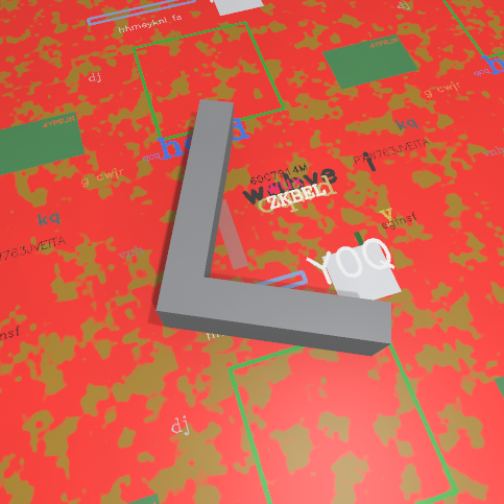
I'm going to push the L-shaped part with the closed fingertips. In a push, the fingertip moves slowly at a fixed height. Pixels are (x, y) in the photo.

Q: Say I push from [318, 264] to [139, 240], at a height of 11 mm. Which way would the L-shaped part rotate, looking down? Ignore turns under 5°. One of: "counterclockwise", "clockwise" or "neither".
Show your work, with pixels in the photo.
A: In the photo, it goes mostly left.
The center of mass is at [235, 252].
The push's line passes through the center of mass.
Pushing left, through the center of mass, slides it with almost no turn.
Answer: neither
